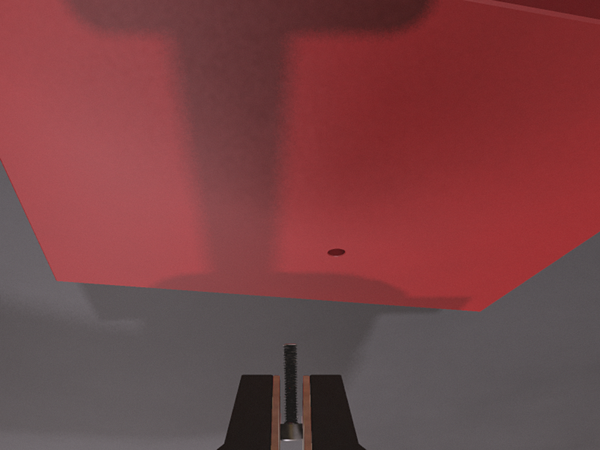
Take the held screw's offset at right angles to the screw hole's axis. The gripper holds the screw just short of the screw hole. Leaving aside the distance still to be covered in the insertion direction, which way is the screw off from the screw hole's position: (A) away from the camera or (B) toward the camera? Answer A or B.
B
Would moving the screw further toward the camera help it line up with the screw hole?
No
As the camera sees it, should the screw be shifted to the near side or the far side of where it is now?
the far side
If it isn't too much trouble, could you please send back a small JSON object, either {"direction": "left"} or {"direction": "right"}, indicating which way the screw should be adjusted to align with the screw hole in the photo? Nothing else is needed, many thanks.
{"direction": "right"}
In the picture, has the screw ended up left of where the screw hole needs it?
Yes
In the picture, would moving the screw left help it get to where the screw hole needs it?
No
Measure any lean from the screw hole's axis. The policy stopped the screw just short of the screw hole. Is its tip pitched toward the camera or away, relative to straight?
Its tip is pitched toward the camera.
